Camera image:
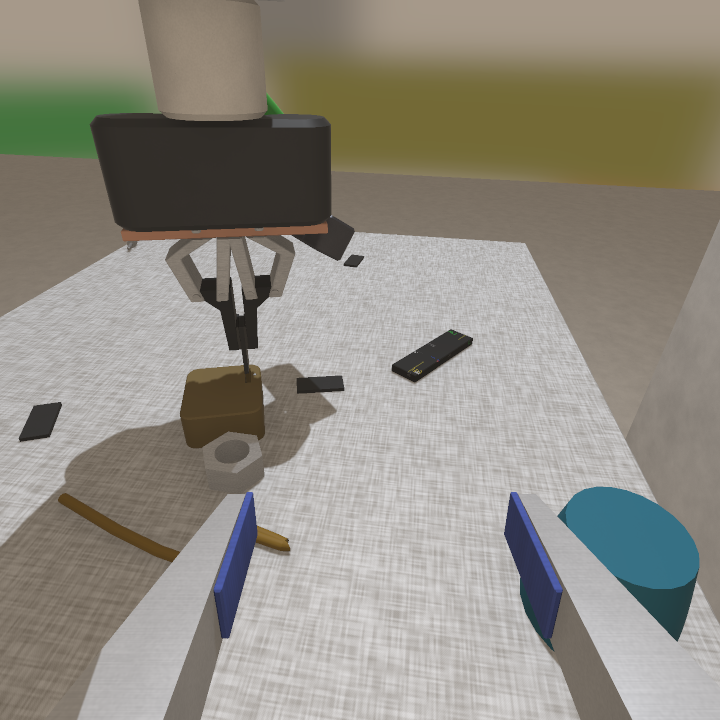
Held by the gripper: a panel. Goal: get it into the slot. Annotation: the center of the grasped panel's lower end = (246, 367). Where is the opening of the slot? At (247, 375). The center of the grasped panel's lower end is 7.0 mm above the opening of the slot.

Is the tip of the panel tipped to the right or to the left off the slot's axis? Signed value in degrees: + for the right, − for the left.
0
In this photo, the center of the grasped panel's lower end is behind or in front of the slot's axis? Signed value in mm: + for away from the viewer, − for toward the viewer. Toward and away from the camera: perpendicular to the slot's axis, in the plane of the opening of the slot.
-0.2
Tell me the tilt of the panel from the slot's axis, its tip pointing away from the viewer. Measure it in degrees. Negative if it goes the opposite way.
0
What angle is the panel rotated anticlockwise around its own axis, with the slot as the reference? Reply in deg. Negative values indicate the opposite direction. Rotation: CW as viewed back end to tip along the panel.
0
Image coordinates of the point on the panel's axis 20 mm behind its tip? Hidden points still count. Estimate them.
(243, 342)
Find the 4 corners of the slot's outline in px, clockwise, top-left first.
(245, 368), (250, 368), (250, 382), (244, 382)
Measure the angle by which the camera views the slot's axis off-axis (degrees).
57°
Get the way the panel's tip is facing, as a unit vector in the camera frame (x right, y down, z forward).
[-0.02, 0.85, 0.53]
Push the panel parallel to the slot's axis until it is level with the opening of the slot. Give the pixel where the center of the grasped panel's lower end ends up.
(247, 375)
